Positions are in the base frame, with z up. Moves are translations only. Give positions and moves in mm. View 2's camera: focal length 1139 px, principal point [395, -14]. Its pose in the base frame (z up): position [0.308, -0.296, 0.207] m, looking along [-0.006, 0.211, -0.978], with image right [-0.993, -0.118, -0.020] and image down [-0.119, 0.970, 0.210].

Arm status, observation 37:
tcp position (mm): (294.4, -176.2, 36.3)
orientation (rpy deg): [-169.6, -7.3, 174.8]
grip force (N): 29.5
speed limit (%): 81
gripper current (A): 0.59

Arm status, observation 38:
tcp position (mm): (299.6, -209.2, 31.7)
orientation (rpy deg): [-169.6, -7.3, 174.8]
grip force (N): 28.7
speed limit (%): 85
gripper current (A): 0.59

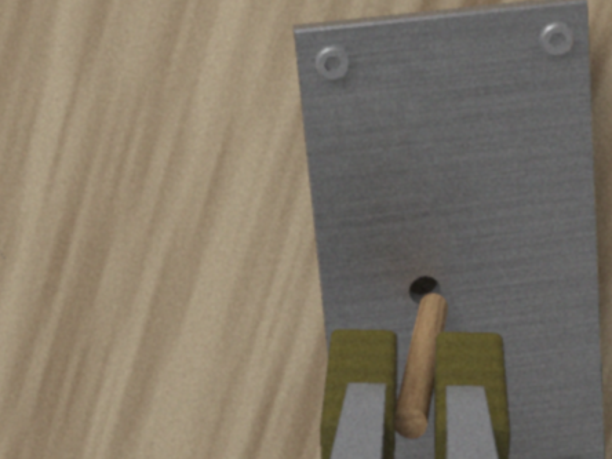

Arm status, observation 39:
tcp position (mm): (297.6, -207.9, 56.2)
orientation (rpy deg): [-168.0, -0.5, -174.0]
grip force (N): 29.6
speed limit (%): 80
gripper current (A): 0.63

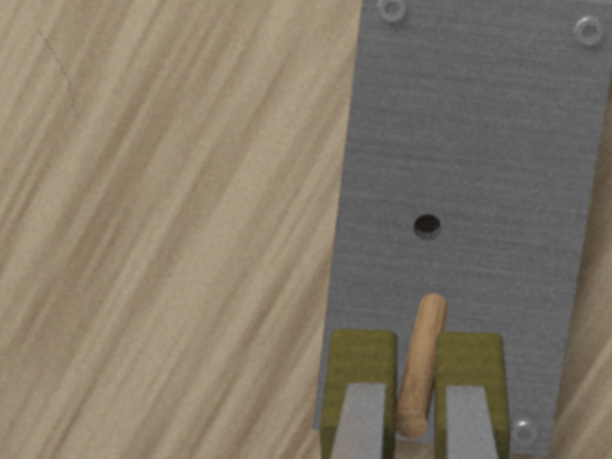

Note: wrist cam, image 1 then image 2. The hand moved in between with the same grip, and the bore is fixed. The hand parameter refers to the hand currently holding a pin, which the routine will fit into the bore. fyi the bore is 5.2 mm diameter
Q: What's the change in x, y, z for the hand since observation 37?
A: (3.2, -31.7, 19.9)
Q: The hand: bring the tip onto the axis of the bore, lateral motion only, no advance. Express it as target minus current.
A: (1.2, -2.8, 0.0)
